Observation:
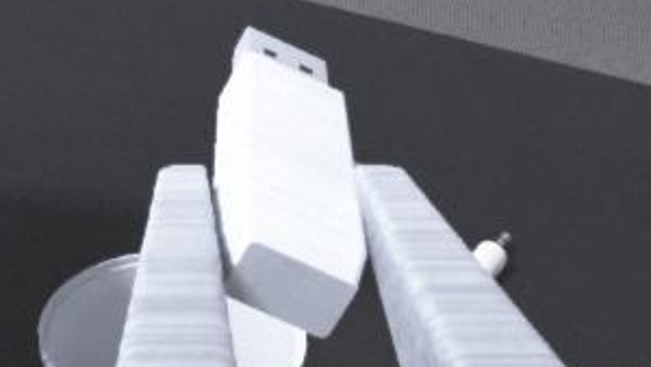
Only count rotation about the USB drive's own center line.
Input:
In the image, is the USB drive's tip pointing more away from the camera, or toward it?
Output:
Away
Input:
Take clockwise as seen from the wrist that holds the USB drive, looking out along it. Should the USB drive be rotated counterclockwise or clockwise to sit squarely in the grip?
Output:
Counterclockwise
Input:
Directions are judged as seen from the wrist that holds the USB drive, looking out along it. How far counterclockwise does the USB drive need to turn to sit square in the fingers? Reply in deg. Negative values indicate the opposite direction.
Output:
24
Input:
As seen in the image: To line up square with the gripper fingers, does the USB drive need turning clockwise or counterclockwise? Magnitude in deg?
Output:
24° counterclockwise
